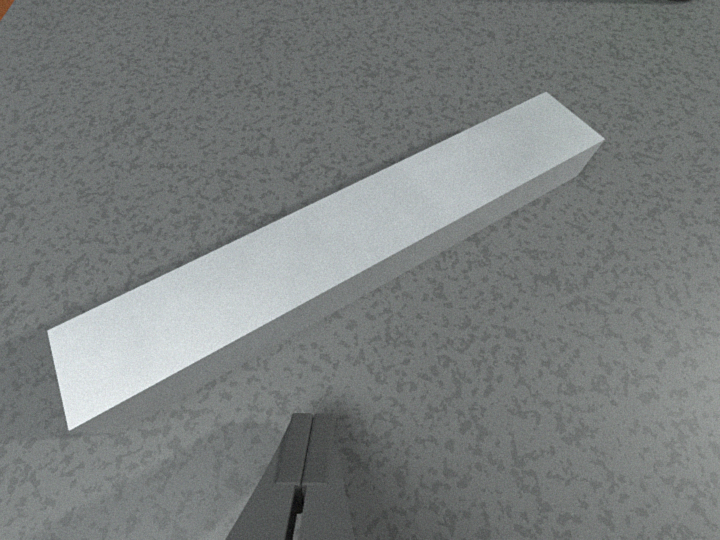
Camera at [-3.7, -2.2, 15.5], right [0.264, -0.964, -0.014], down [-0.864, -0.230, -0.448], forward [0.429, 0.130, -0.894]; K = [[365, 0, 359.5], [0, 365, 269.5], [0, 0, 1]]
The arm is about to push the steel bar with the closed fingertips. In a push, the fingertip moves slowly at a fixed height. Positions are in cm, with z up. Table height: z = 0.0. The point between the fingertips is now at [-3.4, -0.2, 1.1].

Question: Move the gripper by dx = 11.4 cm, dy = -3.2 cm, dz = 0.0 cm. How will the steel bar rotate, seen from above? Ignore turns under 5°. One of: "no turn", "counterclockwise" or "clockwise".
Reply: counterclockwise
